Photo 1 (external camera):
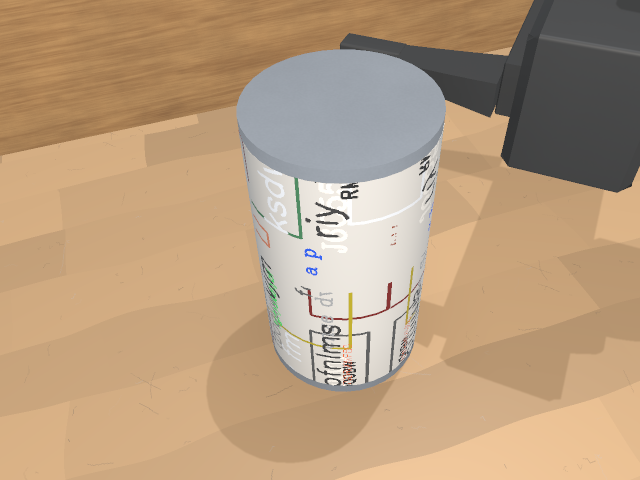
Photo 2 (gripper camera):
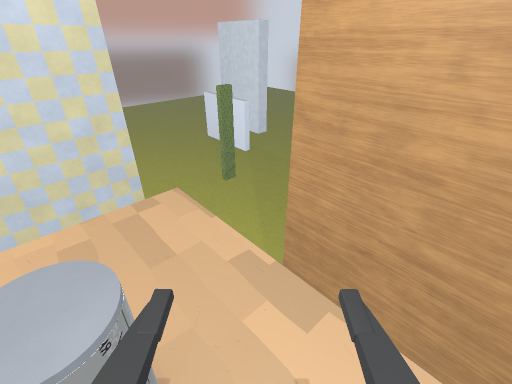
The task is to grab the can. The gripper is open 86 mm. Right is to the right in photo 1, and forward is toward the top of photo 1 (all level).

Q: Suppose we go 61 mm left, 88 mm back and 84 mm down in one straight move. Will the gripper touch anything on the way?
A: Yes
